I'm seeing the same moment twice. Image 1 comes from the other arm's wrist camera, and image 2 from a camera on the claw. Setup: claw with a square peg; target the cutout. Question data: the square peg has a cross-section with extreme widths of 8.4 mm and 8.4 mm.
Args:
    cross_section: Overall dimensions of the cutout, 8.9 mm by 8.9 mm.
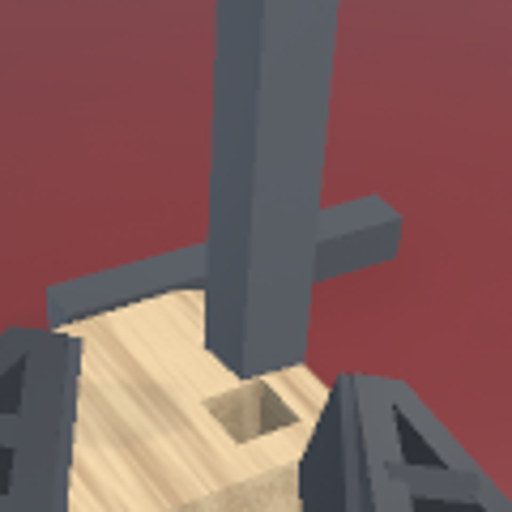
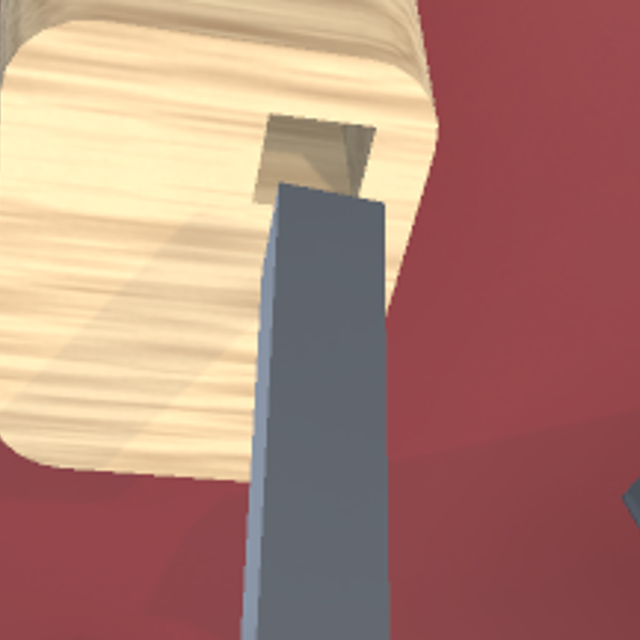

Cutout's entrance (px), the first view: [250, 410]
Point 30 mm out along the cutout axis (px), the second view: [346, 439]
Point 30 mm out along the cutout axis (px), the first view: [264, 190]
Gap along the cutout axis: 8 mm
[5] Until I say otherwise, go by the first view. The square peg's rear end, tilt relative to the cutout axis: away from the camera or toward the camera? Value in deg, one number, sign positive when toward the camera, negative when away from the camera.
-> -8
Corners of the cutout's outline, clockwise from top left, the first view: [199, 401], [262, 378], [302, 420], [238, 445]
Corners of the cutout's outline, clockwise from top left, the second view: [269, 113], [376, 127], [353, 214], [251, 203]
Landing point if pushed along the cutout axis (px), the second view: [313, 166]
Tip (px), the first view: [253, 355]
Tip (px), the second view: [321, 237]
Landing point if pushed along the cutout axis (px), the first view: [250, 411]
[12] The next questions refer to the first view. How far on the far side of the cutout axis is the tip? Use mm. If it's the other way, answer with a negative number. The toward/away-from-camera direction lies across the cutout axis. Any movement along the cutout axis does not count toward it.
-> 0
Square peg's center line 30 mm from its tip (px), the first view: [270, 96]
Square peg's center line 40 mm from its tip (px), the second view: [313, 606]
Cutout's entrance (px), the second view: [313, 165]
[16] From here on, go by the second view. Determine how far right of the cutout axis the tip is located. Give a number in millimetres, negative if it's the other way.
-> 0
